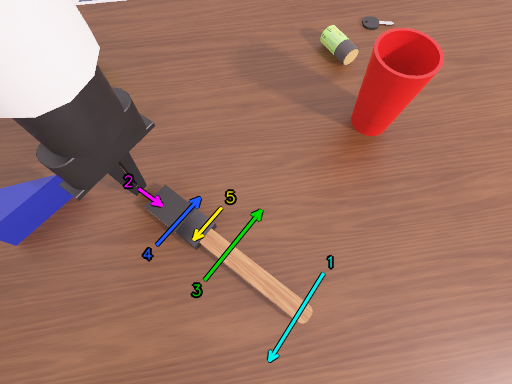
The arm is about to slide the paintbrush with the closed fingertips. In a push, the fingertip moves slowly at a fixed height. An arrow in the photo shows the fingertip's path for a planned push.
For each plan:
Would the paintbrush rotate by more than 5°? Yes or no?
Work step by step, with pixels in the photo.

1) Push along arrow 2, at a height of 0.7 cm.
Center of mass: [216, 245]
Path: [139, 189] to [161, 205]
The line of the push goes through the center of mass.
That leaves almost no lever to turn it.
Answer: No
